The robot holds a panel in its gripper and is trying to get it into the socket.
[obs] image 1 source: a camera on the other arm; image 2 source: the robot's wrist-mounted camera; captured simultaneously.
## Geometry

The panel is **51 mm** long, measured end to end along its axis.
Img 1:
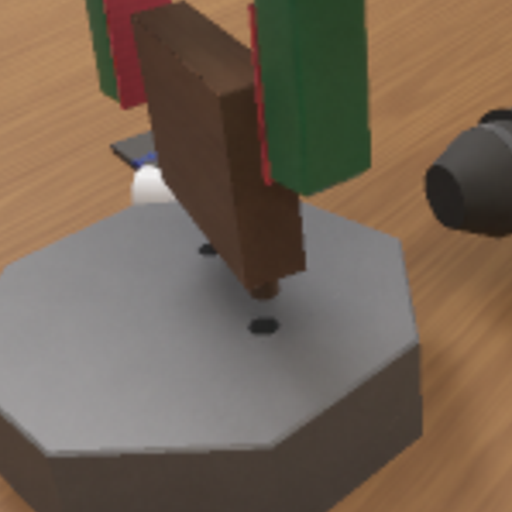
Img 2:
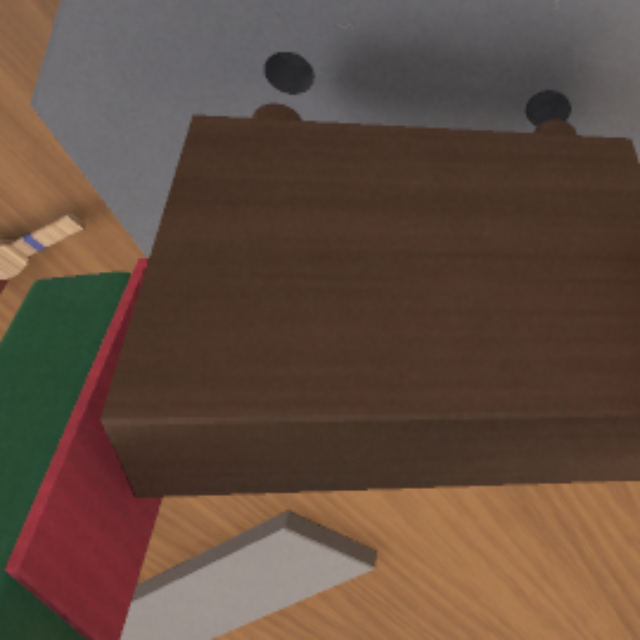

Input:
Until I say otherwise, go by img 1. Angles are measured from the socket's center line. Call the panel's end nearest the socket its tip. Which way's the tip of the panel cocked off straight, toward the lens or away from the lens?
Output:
Away
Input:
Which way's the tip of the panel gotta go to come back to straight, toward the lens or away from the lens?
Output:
Toward
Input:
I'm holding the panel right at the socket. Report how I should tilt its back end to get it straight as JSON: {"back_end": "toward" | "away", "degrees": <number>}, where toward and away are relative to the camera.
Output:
{"back_end": "away", "degrees": 3.4}
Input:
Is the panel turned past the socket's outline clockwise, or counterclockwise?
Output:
counterclockwise
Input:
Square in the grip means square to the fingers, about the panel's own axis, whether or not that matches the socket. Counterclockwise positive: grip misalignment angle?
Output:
-12.5°
